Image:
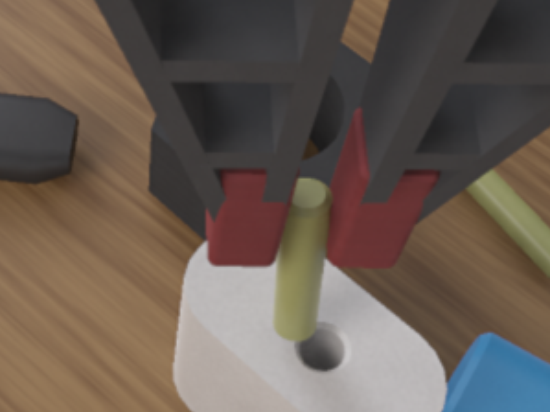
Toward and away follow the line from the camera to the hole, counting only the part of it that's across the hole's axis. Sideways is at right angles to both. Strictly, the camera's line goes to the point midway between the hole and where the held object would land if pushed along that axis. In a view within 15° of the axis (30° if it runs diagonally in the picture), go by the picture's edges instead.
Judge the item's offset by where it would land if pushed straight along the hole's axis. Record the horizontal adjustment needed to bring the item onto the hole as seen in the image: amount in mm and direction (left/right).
4.7 mm right
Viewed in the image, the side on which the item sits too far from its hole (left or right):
Left
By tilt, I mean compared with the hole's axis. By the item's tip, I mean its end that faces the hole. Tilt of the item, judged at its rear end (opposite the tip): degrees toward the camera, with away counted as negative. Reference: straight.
-6°
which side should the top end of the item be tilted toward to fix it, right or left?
right
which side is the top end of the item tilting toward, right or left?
left
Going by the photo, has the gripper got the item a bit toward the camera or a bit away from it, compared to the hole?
A bit away from the camera, 0.6 mm.
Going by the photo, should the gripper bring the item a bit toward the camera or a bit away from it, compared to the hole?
A bit toward the camera, 0.6 mm.
